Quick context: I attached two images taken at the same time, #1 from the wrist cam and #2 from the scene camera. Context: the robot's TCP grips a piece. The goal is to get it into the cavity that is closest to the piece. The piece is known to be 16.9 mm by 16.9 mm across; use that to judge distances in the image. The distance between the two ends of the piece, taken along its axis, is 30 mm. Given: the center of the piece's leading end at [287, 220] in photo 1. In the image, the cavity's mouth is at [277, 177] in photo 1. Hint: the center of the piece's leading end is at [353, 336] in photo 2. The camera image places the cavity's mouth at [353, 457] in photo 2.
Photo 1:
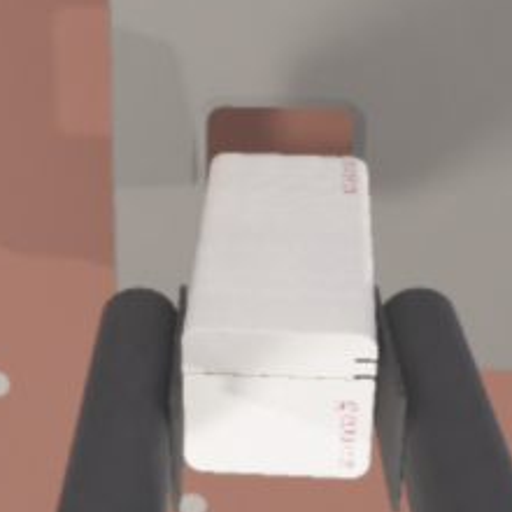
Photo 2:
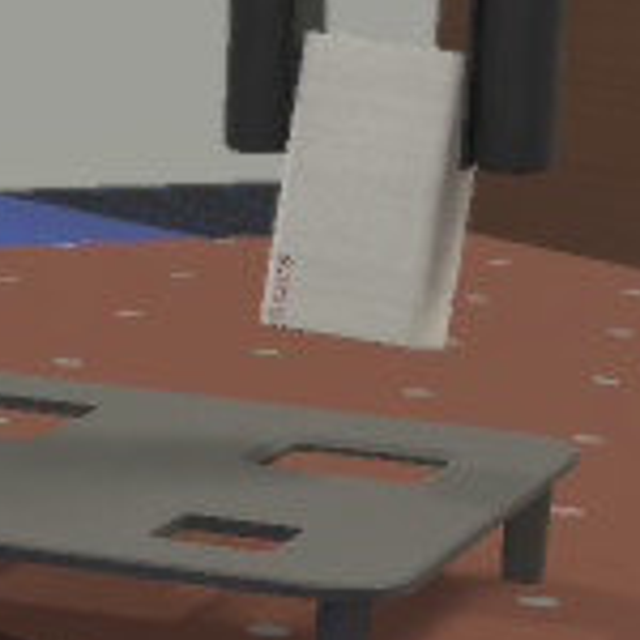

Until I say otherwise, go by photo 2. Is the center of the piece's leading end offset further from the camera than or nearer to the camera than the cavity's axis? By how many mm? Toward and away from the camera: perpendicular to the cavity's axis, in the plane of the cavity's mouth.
nearer, 0.2 mm
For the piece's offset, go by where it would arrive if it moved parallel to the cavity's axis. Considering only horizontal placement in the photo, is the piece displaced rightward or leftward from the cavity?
It's displaced leftward.
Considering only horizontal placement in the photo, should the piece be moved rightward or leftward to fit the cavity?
It should be moved rightward.
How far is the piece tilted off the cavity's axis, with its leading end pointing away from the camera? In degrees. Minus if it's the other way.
-7
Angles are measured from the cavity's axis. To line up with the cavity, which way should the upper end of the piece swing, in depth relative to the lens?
Toward the lens
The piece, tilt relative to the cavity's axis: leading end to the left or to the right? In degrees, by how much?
left, 5 degrees
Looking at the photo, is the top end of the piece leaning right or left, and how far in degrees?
Right, 5°
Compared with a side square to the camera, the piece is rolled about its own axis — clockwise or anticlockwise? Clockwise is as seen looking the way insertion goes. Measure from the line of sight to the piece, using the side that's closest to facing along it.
clockwise
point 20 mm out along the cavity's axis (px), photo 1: [281, 252]
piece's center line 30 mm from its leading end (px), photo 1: [277, 405]
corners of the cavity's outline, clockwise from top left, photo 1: [206, 108], [354, 111], [345, 244], [204, 240]
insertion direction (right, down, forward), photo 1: [0.02, -0.40, 0.92]
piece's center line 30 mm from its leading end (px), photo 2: [399, 51]
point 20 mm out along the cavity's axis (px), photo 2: [367, 269]
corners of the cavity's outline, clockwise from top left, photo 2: [249, 460], [297, 435], [453, 453], [412, 480]
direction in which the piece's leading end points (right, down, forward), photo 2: [-0.15, 0.98, 0.12]
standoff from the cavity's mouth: 12.9 mm
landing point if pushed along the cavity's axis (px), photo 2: [344, 456]
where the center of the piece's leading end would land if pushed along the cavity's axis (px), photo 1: [284, 175]
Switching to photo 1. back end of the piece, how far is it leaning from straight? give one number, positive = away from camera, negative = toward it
+8°
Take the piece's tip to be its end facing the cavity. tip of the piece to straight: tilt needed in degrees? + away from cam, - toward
+8°
